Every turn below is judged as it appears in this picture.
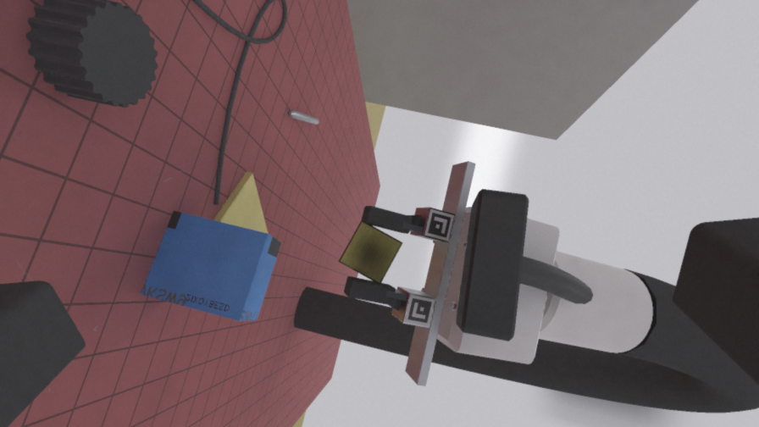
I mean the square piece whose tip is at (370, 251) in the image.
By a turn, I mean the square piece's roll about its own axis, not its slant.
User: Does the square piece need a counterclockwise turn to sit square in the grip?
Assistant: yes

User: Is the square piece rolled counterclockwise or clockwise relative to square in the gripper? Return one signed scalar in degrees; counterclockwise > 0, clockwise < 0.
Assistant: -15
